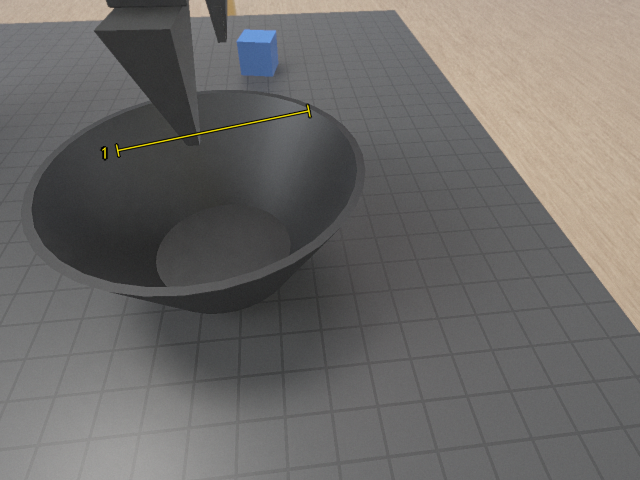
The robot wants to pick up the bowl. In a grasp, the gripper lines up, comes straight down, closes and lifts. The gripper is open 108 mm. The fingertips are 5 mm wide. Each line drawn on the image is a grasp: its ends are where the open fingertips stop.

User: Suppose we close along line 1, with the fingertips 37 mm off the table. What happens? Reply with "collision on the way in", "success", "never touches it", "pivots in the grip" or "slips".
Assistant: collision on the way in
